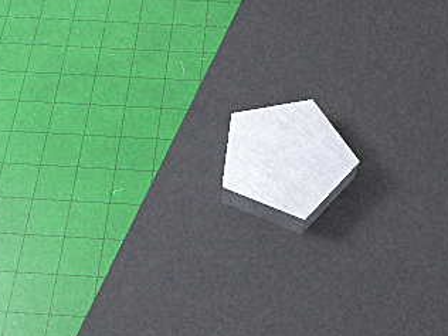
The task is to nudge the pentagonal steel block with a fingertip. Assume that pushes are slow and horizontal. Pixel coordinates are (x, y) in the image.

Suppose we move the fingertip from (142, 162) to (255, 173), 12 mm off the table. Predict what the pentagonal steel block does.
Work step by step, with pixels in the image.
In the image, it goes mostly right.
The center of mass is at (284, 163).
The push's line passes below the center of mass.
Pushing right, below the center of mass, turns it counterclockwise.
Answer: It slides, and turns counterclockwise by about 15° (seen from above).
